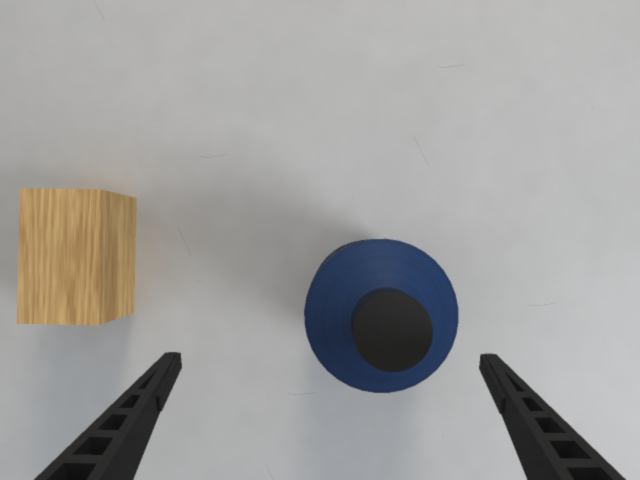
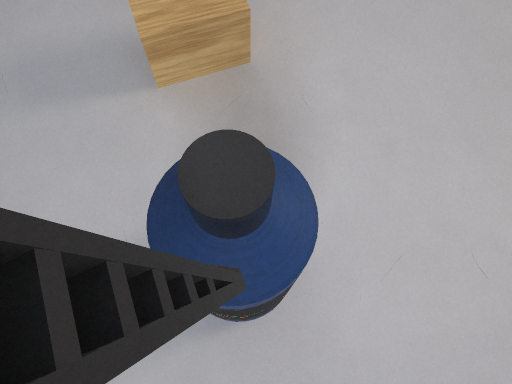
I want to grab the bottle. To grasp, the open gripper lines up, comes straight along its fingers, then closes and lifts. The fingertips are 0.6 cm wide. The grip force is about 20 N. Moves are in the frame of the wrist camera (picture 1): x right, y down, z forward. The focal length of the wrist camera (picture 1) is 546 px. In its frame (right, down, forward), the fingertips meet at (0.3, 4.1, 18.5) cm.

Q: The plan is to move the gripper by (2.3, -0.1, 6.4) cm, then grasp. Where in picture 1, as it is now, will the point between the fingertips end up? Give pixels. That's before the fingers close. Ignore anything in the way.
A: (377, 327)

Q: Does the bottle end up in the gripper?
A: Yes.

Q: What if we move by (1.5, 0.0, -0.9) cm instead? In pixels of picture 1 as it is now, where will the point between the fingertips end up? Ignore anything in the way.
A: (375, 366)

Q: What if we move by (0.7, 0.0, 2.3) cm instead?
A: (346, 347)
